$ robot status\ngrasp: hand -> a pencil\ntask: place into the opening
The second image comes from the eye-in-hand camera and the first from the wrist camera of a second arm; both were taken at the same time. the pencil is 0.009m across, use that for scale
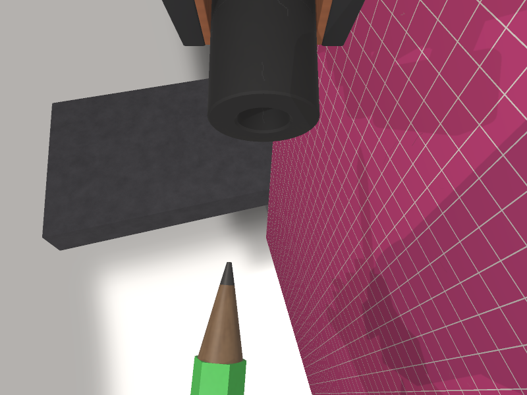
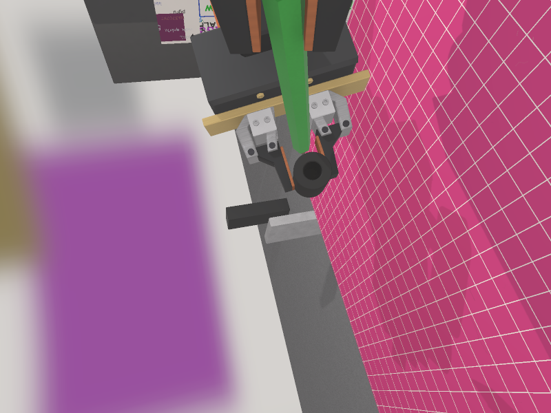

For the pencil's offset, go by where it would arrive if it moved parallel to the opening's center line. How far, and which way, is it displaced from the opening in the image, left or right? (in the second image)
7.3 mm left

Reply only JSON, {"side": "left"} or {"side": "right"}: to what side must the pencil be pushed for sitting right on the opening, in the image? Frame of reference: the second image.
{"side": "right"}

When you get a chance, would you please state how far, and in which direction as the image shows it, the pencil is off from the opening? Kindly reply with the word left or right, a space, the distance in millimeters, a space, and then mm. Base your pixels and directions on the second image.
left 7.3 mm

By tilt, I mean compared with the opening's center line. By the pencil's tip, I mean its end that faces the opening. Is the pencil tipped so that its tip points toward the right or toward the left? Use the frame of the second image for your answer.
Its tip points toward the right.

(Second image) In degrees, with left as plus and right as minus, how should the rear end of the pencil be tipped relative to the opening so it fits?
-4°

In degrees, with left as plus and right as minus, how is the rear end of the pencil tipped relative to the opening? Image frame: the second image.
+4°

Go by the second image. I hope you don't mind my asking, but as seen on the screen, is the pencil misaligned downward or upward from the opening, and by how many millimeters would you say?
Upward, 2.6 mm

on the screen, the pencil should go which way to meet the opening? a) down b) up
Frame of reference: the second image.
a
